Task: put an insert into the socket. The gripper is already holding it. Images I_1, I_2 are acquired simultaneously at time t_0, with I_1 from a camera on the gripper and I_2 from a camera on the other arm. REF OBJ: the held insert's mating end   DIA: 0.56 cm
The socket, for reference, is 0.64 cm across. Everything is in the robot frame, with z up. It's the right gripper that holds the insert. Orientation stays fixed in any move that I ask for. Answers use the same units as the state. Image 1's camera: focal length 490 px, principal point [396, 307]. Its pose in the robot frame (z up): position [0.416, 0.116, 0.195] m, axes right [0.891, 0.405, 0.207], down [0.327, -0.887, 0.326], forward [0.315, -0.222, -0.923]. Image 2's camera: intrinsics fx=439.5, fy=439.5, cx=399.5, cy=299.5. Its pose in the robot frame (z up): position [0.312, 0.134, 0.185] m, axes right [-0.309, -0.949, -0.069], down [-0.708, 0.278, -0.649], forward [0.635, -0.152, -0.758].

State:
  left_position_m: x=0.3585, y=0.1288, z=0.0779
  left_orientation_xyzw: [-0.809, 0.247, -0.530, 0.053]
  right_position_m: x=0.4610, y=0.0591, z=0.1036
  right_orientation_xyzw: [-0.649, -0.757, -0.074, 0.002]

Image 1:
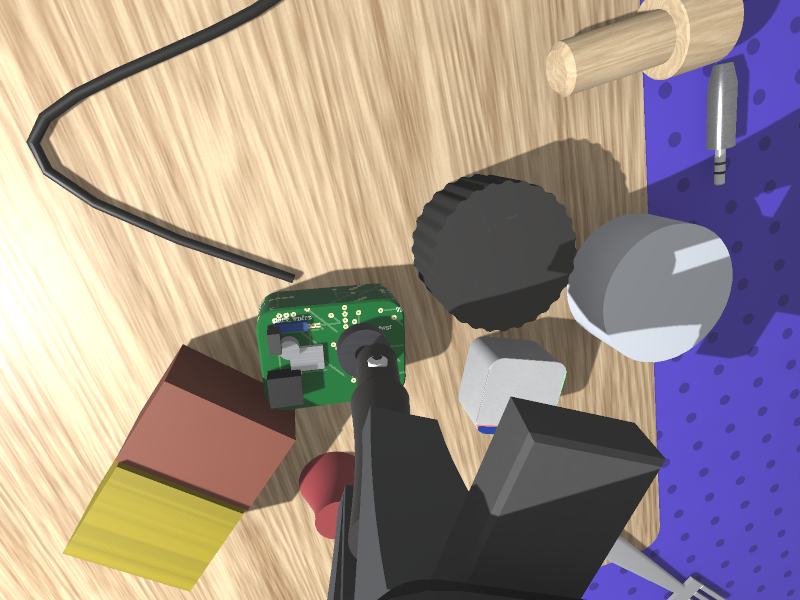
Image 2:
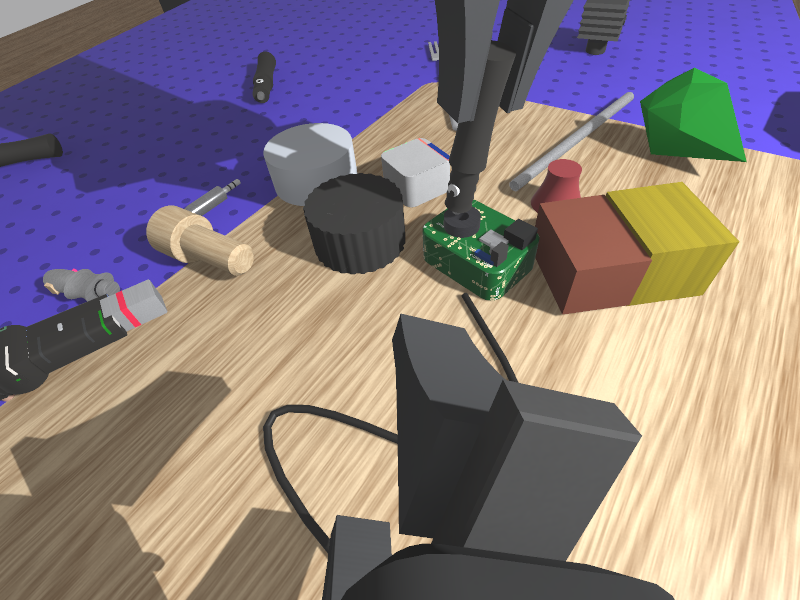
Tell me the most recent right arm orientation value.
[-0.649, -0.757, -0.074, 0.002]

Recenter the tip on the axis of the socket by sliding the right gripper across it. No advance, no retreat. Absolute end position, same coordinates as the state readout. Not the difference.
x=0.4576, y=0.0576, z=0.1036

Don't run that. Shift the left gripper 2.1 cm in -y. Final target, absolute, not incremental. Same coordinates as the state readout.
x=0.3585, y=0.1078, z=0.0779
